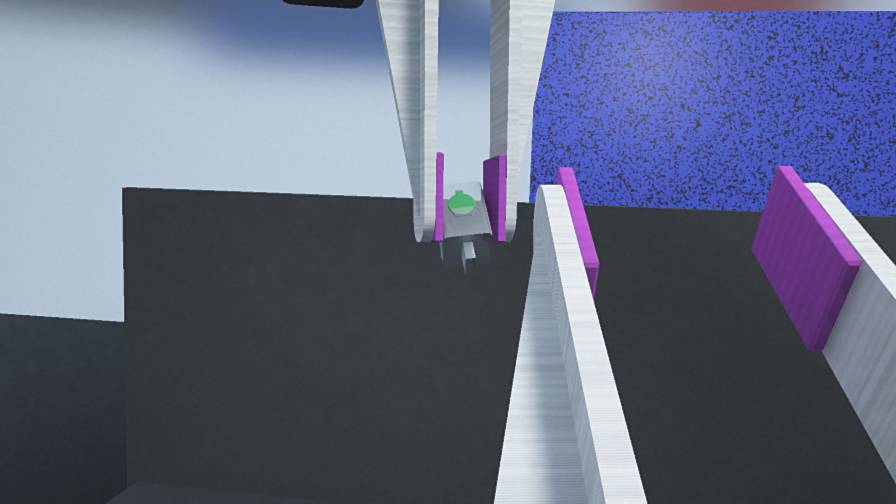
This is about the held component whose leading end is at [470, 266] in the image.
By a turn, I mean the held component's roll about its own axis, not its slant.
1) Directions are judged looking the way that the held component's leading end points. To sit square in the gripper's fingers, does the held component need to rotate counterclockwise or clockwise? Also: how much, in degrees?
Counterclockwise, 11.3°
